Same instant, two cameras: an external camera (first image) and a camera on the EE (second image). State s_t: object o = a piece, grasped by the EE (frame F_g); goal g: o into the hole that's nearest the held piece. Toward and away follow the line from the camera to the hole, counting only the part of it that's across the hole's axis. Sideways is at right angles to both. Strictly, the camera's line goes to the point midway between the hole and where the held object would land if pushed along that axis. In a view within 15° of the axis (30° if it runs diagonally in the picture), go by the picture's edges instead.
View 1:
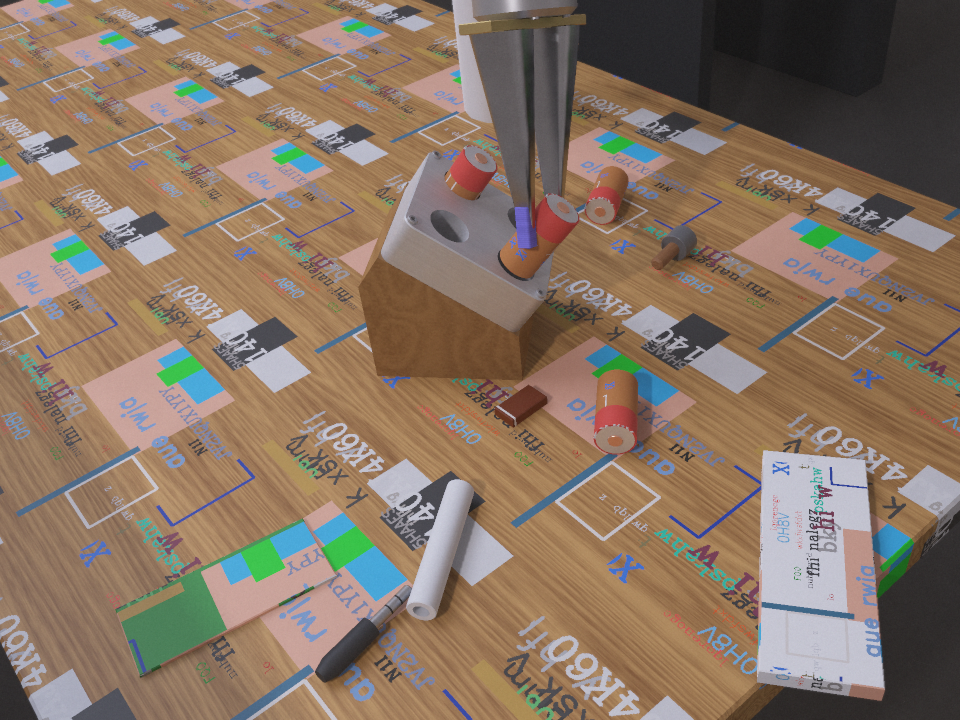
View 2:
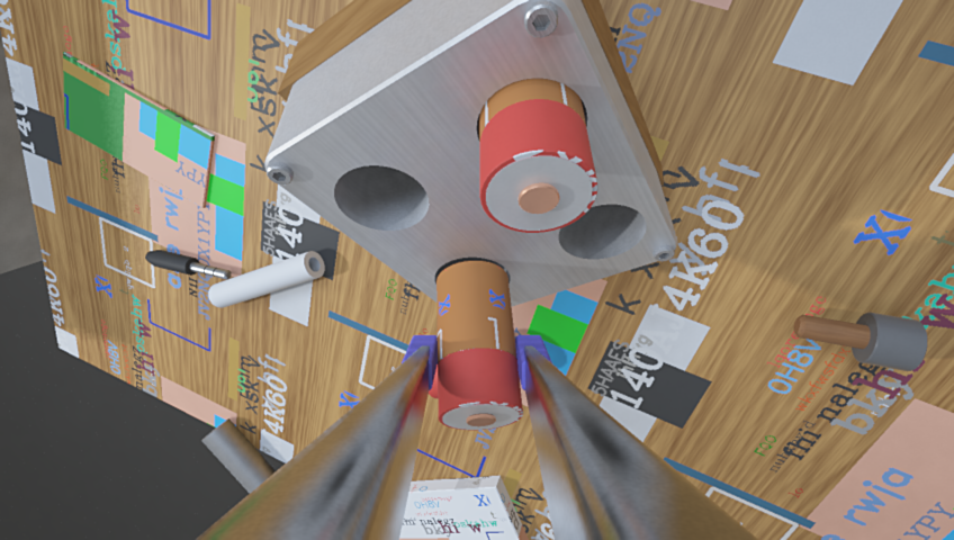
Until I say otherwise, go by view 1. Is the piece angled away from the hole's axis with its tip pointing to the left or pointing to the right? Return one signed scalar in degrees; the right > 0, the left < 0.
-1
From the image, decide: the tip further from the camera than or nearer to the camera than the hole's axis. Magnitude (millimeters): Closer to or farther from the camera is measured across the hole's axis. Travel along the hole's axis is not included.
further, 0.2 mm
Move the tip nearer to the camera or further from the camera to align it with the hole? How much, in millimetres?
nearer, 0.2 mm
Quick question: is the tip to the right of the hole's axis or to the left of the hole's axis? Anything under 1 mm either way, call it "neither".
neither
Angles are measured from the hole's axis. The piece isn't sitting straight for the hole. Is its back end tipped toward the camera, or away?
Away
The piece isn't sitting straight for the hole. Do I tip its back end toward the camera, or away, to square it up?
Toward
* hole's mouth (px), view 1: (516, 264)
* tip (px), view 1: (516, 263)
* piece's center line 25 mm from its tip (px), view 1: (539, 236)
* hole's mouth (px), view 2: (472, 279)
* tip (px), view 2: (472, 281)
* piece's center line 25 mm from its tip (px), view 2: (476, 343)
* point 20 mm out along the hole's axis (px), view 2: (472, 328)
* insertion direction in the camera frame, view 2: [0.00, -0.82, 0.58]
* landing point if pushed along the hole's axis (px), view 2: (472, 279)
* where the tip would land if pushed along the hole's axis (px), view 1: (515, 264)
